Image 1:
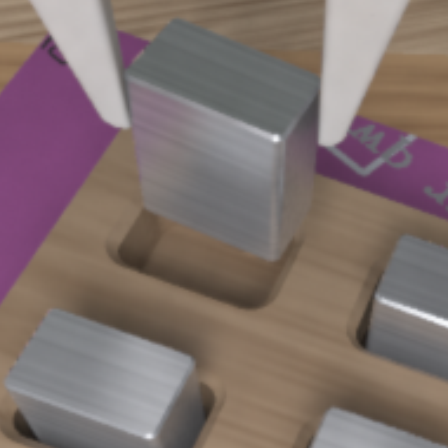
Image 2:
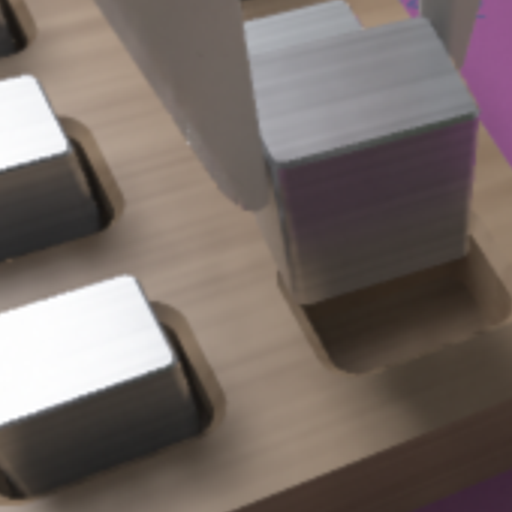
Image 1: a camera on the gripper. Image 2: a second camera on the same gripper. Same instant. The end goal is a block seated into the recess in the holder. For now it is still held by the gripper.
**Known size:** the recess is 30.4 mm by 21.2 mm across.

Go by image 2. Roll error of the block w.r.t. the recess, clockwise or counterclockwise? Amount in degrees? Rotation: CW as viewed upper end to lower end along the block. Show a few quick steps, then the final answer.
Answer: Across its lower end, its midline runs from [278, 260] to [444, 212]
Matched to the recess, that would run from [280, 264] to [442, 209]
So it's rolled about 3° clockwise
Answer: clockwise, 3°

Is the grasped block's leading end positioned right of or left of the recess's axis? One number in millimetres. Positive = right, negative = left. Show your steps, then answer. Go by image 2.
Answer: Lower end at [363, 236], recess at [404, 286]
Gap along the axis ≈ 12.4 mm
Pushed straight in, it lands at [367, 293]
Its miss has a component of 37.2 px left
Scale that way ≈ 6.66 px/mm
Offset = 37.2 / 6.66 = 5.6 mm
Answer: -5.6

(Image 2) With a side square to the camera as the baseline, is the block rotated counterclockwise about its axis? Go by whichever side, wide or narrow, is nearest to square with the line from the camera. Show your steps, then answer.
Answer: Across its lower end, its midline runs from [278, 260] to [444, 212]
Square to the camera, that would run from [272, 236] to [451, 236]
So it's rolled about 19° counterclockwise
Answer: yes

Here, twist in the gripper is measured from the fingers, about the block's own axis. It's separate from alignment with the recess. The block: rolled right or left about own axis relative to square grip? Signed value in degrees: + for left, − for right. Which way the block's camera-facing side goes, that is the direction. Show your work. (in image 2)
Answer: Across its lower end, its midline runs from [278, 260] to [444, 212]
Square in the fingers, that would run from [297, 286] to [424, 189]
So it's rolled about 23° left
Answer: 23

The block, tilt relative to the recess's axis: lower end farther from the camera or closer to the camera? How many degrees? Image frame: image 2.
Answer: farther, 4°

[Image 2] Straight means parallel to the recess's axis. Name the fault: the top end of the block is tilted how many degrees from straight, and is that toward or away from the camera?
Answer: 4 degrees toward the camera

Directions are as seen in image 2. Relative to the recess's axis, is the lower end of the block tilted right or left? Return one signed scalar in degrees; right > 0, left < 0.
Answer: 0
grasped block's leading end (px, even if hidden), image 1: [229, 206]
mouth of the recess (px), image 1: [207, 238]
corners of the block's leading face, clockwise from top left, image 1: [186, 154], [310, 205], [274, 262], [144, 208]
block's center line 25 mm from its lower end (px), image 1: [226, 84]
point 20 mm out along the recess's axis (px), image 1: [197, 160]
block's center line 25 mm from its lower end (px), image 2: [354, 97]
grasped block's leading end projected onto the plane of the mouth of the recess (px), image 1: [233, 252]

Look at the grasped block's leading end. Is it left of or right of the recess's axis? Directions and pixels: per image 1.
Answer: right

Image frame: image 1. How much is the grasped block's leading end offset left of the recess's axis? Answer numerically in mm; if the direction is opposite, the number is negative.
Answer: -4.5
